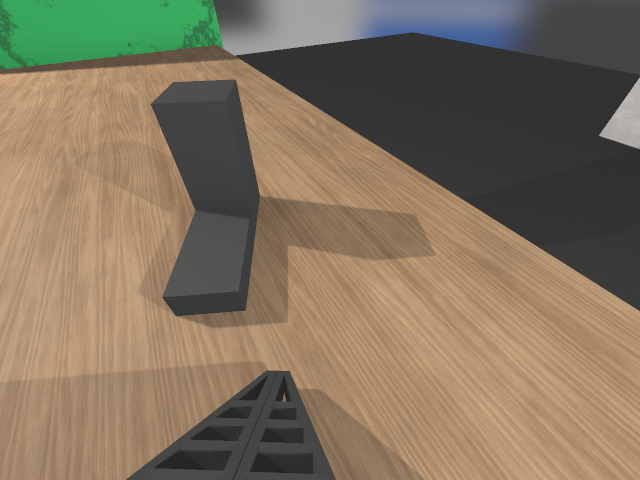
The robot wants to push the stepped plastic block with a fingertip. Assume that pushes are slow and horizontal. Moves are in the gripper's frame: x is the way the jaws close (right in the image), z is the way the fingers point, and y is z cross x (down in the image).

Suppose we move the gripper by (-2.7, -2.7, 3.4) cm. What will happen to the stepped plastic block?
It slides along with almost no turn.

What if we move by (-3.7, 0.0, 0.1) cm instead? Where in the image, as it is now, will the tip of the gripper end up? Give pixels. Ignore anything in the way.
(181, 375)
